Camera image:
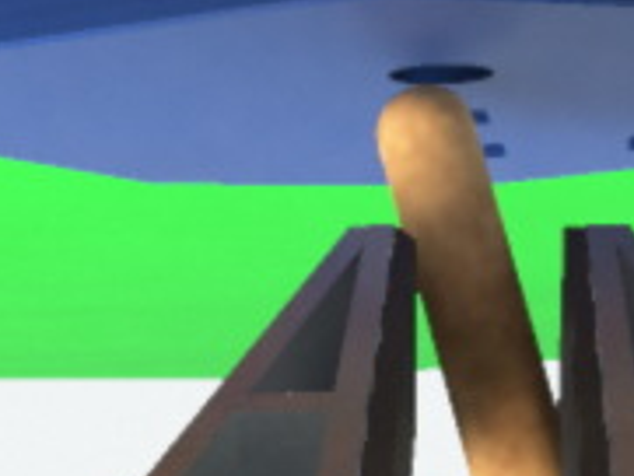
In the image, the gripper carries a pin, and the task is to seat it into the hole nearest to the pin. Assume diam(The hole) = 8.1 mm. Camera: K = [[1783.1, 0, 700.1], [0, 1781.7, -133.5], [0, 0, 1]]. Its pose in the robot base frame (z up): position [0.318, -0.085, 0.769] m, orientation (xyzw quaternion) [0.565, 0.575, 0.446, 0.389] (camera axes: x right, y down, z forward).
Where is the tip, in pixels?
(413, 87)

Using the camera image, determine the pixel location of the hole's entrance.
(441, 74)

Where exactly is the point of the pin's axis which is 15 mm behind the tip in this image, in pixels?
(468, 283)

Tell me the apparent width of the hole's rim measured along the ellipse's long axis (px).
107

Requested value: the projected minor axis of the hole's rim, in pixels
21

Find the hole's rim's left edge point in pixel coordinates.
(387, 76)

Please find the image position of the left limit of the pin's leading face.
(391, 93)

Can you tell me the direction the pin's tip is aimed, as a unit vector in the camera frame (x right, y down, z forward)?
[-0.30, -0.93, 0.21]

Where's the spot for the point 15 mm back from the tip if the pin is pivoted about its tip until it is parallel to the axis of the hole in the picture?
(414, 292)

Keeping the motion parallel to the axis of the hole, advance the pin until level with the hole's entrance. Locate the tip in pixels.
(413, 70)

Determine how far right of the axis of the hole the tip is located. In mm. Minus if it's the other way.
-2.1

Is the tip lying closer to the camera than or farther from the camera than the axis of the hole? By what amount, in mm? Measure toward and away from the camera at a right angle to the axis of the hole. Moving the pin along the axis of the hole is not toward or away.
1.8 mm closer

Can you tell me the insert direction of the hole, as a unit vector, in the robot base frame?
[0.00, 0.00, -1.00]

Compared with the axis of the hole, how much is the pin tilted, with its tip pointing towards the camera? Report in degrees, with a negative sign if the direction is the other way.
2.6

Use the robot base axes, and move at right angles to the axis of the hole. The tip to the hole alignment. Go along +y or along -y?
+y

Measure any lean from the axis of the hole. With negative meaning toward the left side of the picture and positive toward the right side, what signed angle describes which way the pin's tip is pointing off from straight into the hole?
-15.0°

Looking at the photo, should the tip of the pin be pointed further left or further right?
It should be pointed further right.
